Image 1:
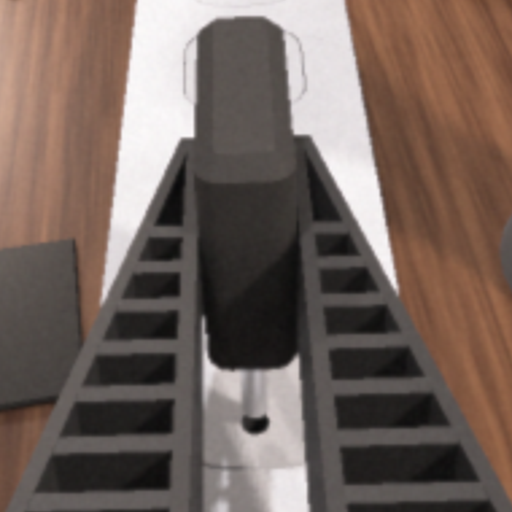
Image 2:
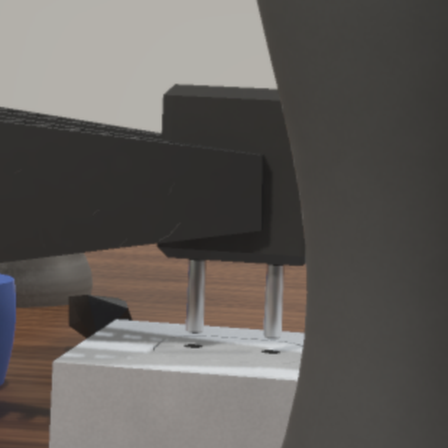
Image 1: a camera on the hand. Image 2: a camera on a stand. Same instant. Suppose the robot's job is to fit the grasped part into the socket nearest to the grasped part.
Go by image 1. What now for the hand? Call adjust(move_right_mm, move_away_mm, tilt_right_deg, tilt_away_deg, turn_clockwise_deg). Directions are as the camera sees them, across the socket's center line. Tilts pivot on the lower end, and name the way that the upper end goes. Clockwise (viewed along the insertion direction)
adjust(0.0, -0.2, 0, 0, 0)
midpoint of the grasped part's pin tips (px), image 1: [253, 362]
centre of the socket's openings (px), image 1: [254, 376]
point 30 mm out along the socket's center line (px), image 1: [248, 249]
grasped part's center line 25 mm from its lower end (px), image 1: [249, 256]
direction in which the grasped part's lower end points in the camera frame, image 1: [0.03, 0.84, 0.55]
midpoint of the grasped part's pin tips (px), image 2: [233, 335]
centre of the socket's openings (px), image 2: [231, 348]
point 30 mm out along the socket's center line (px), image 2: [237, 225]
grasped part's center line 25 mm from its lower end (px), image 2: [238, 231]
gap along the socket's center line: 3.4 mm
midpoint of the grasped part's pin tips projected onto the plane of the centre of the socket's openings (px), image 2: [232, 349]
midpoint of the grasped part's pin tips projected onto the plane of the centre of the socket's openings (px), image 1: [254, 375]
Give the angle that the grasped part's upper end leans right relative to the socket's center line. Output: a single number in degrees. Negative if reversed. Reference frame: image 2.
-0.1
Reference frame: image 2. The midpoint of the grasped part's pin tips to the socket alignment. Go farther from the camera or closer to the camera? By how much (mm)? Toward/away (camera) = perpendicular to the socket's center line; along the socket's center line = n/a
0.0 mm
